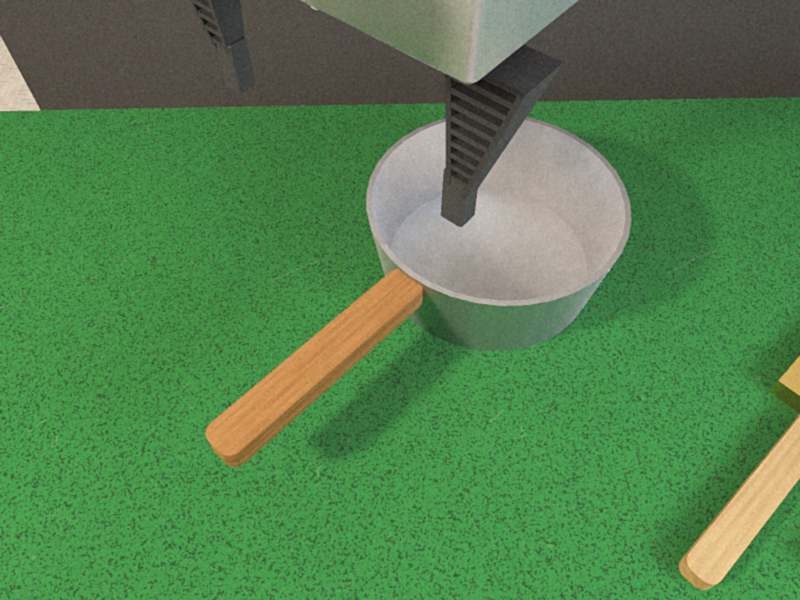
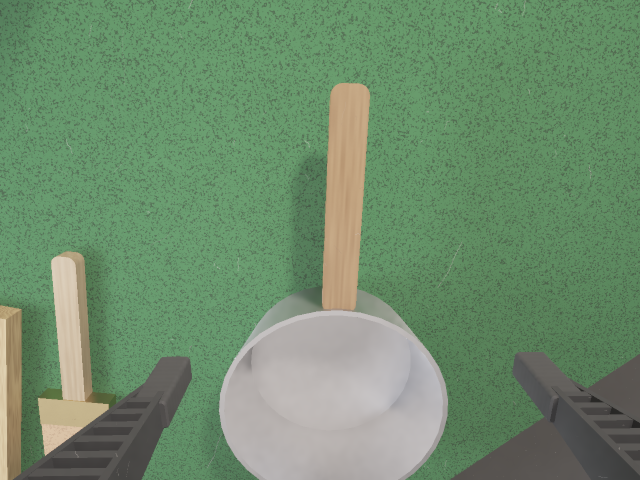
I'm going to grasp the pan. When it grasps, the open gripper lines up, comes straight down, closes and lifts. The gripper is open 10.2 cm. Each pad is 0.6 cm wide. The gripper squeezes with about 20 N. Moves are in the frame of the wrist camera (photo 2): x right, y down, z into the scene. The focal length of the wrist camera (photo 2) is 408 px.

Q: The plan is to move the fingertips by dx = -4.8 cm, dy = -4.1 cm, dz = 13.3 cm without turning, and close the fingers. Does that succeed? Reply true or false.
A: false

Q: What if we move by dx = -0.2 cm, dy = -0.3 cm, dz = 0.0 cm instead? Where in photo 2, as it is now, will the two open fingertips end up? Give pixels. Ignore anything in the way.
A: (183, 359) and (505, 355)
